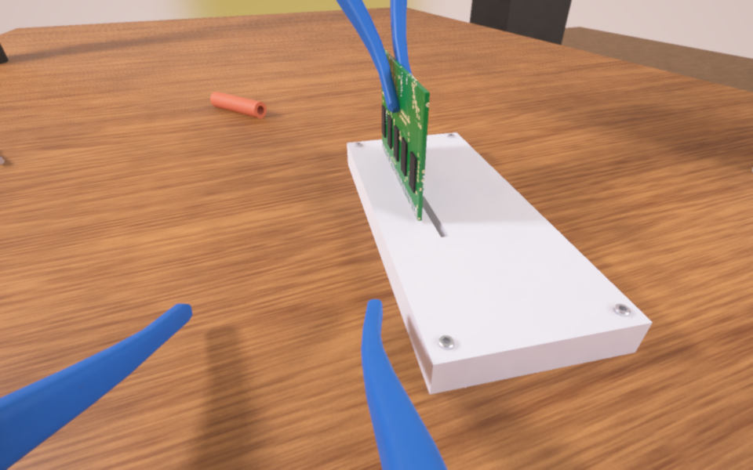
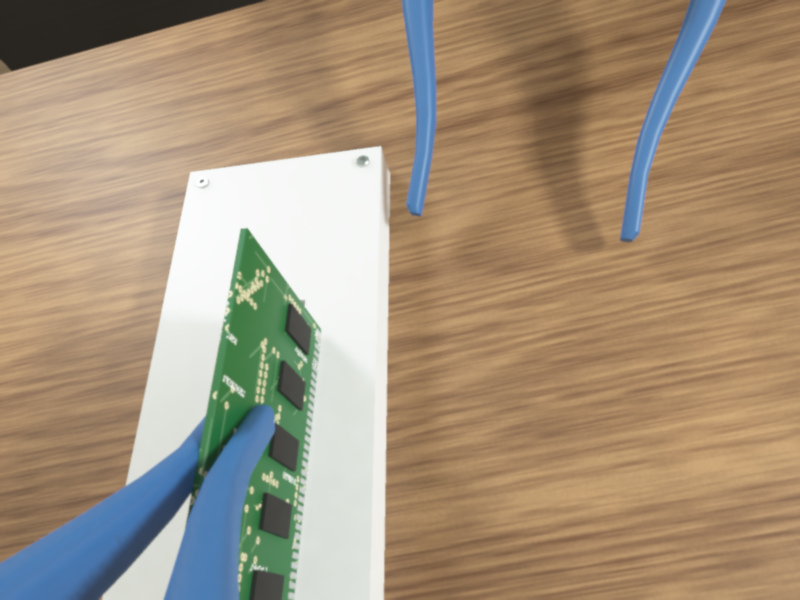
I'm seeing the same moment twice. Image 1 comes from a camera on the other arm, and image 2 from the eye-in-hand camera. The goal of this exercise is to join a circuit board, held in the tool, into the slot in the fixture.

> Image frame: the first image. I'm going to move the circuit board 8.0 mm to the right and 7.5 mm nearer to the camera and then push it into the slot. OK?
Yes. It's already straight, so go ahead.
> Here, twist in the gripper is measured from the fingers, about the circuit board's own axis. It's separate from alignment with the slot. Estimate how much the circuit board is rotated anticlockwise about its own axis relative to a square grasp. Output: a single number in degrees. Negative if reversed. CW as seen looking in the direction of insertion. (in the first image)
-2
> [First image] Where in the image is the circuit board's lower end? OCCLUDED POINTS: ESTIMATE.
(398, 178)
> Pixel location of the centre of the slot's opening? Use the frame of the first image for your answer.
(416, 189)
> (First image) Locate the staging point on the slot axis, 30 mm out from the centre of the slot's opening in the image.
(419, 122)
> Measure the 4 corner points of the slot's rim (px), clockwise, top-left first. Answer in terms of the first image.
(392, 155), (398, 155), (449, 236), (440, 237)
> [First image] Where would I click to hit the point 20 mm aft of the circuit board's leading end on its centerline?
(399, 136)
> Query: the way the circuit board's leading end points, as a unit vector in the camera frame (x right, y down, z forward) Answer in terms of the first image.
[0.01, 0.81, 0.58]
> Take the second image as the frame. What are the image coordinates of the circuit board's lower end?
(304, 466)
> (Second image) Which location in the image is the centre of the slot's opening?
(288, 430)
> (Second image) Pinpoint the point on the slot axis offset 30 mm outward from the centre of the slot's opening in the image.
(237, 389)
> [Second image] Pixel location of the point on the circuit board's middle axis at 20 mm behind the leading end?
(273, 444)
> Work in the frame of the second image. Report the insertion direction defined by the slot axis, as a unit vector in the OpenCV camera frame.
[0.20, 0.46, 0.86]
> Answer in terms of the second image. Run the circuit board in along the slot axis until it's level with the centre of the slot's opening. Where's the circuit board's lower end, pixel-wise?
(306, 467)
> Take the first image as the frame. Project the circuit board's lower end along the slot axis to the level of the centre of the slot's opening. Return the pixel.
(398, 180)
